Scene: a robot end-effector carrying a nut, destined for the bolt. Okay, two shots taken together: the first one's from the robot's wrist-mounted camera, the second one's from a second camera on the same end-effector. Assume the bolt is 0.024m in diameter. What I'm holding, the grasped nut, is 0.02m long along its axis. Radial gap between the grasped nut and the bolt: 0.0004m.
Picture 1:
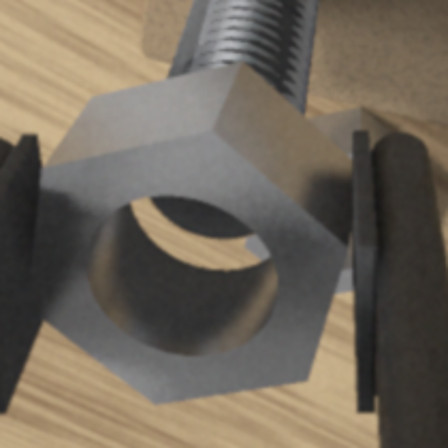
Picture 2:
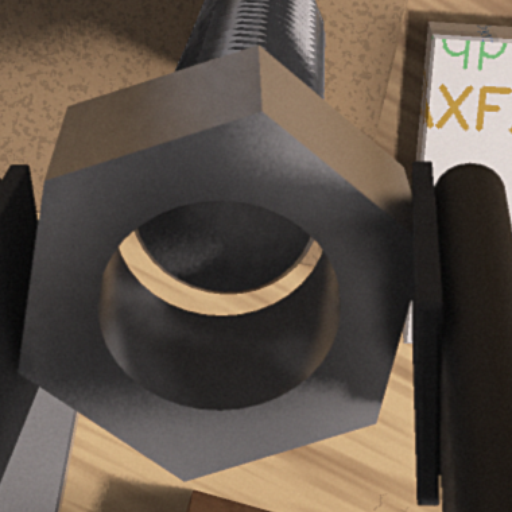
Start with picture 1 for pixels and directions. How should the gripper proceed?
Swing the nut's rear end 5 deg to the right and 3 deg further from the camera, pivoting on its leading end. Then slide it straight on.

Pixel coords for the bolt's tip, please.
(217, 180)

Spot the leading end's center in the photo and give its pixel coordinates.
(213, 197)

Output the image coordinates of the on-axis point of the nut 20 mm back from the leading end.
(181, 277)

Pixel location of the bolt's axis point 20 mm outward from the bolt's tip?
(198, 266)

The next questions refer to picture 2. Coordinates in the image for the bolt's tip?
(224, 209)

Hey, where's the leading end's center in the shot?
(222, 223)

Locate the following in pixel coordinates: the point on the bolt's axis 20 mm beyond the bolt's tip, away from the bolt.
(210, 278)

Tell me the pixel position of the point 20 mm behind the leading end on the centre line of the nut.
(220, 308)

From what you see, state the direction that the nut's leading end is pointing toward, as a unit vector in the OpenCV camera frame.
[-0.09, -0.46, 0.89]

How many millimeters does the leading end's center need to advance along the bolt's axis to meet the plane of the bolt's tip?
4.3 mm

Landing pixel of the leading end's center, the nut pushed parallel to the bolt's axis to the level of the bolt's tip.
(224, 209)

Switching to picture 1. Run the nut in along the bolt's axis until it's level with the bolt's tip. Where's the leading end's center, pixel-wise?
(217, 180)

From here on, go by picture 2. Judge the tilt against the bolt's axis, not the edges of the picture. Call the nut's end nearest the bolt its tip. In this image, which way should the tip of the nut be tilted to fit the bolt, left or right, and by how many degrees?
Right, 5 degrees
